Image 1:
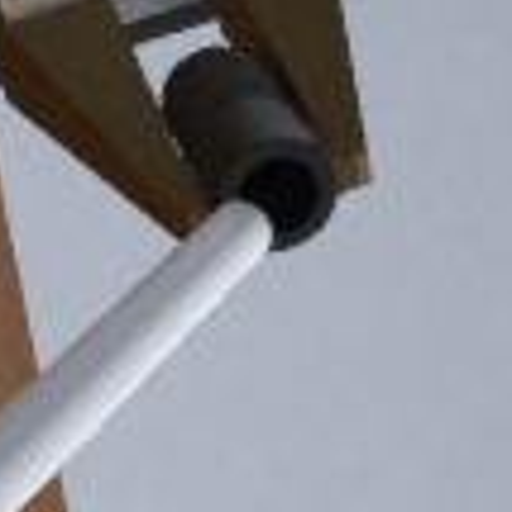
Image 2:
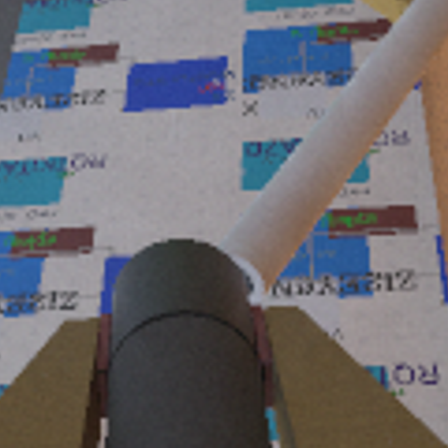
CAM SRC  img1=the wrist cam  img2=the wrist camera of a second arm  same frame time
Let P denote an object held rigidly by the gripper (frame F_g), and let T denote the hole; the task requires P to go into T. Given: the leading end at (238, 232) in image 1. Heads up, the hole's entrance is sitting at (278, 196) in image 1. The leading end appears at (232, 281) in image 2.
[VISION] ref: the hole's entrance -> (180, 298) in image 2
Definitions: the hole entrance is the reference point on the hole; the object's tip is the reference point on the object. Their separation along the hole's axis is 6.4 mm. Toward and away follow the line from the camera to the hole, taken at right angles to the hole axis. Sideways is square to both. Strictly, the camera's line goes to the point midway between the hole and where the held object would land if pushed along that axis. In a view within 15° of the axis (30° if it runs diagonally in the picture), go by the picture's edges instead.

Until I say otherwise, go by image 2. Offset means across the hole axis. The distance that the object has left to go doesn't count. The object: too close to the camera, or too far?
Too far

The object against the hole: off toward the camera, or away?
away

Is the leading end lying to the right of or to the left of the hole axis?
right

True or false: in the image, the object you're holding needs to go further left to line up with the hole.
True

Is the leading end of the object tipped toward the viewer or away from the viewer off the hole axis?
away

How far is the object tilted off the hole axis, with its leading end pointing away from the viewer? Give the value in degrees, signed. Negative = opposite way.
+9

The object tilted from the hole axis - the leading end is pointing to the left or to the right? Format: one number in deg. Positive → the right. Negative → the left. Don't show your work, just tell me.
-29

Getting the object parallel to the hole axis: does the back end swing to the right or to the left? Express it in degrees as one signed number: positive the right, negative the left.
-29
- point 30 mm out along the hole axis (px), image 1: (326, 270)
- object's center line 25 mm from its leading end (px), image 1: (182, 288)
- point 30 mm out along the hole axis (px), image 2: (175, 213)
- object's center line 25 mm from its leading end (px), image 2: (298, 194)
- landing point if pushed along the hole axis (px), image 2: (235, 301)
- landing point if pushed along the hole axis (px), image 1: (230, 217)
